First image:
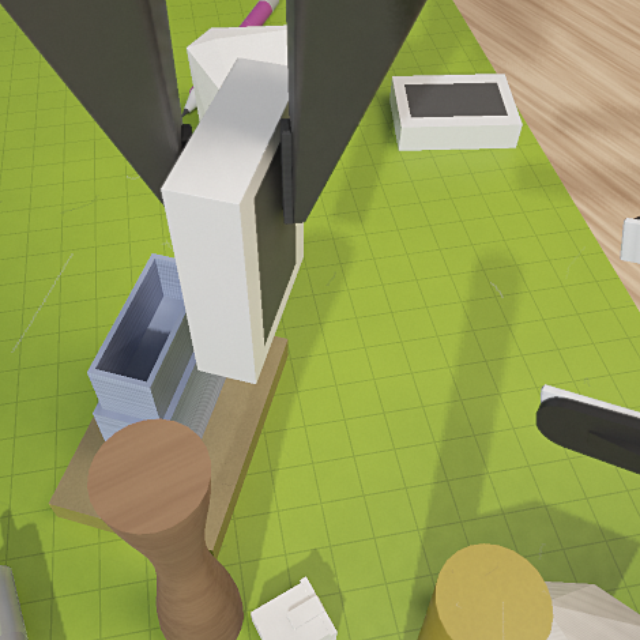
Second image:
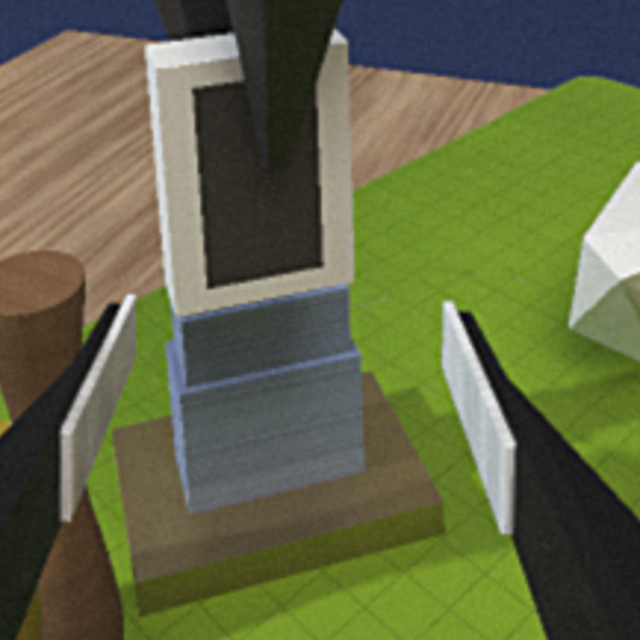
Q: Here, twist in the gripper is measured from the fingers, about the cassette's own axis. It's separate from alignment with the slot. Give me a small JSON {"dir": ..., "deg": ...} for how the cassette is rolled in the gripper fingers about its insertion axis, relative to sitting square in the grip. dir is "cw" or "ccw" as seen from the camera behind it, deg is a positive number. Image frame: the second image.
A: {"dir": "cw", "deg": 21}

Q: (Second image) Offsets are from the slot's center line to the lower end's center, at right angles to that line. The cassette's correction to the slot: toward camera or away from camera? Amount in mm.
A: Away from camera, 33.5 mm.
